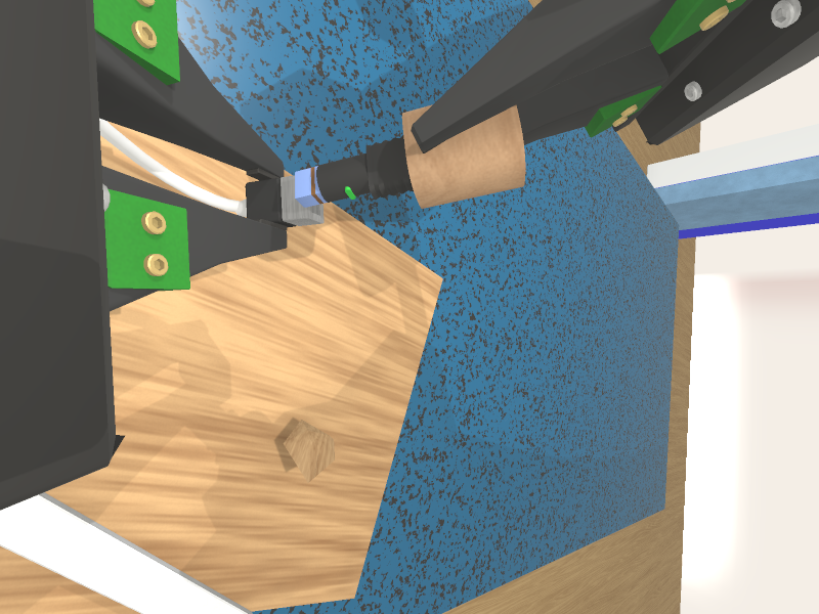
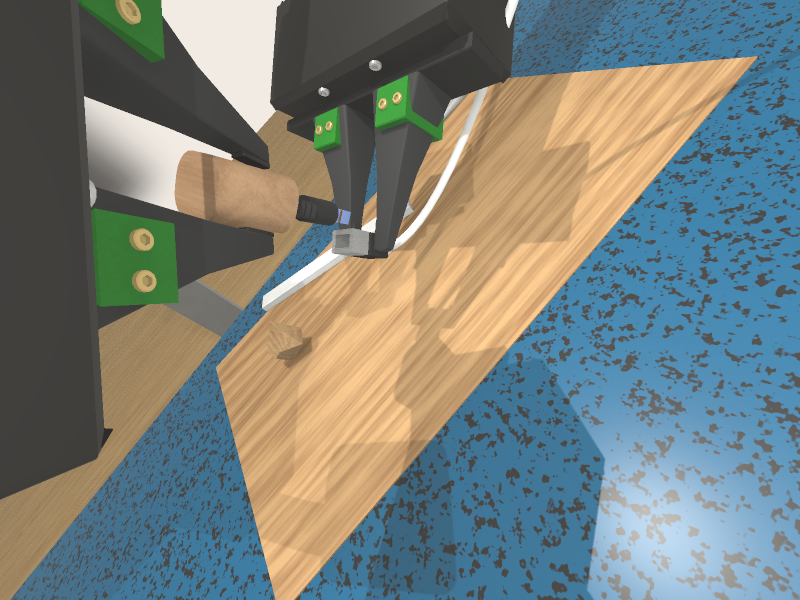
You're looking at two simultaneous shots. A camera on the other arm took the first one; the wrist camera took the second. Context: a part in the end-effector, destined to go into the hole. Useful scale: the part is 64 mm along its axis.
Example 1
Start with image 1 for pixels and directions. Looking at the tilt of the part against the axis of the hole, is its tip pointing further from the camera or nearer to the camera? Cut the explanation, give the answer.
Nearer
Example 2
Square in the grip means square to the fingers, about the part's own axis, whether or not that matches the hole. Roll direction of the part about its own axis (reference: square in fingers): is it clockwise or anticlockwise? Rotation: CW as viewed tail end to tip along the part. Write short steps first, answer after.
Across its tip, its midline runs from (299,177) to (299,202)
Square in the fingers, that would run from (296,175) to (301,204)
So it's rolled about 20° clockwise
So: Clockwise
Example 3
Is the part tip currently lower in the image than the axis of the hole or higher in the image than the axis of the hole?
Higher
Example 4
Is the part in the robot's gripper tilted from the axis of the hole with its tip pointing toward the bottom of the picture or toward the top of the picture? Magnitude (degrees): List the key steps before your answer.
Tip at (299,190)
50 mm back along its center line: (463,149)
If it were straight, that would be at (464,167)
The difference has a component of 18.1 px toward the top of the picture
At about 3.93 px/mm, that's 18.1 / 3.93 = 4.6 mm
Its tail end leans asin(4.6 / 50) = 5° that way, so its tip points toward the bottom of the picture
So: Down, 5 degrees
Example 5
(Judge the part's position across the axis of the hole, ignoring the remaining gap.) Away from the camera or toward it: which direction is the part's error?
Toward the camera.
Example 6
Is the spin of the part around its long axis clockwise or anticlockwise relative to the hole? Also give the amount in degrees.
Clockwise, 16 degrees
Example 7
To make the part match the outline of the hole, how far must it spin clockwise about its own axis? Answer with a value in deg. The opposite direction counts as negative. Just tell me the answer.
-16
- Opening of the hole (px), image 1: (315,199)
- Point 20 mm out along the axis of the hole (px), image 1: (371,192)
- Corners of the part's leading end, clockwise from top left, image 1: (294,172), (303,182), (303,207), (294,198)
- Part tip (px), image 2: (342,216)
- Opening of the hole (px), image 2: (342,241)
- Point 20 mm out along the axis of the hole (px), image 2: (304,234)
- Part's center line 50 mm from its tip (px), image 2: (238,195)
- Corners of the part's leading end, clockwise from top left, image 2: (336,208), (350,212), (348,224), (334,220)
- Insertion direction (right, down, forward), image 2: [0.66, 0.03, 0.75]
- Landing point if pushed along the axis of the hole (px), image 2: (343,216)
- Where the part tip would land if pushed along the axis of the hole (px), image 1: (297,190)
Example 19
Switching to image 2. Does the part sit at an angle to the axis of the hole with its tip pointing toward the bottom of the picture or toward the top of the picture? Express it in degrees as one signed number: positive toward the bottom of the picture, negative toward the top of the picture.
-2
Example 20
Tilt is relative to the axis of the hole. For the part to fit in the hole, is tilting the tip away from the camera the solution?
No
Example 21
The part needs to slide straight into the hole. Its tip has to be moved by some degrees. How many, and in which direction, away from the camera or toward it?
7 degrees, toward the camera.
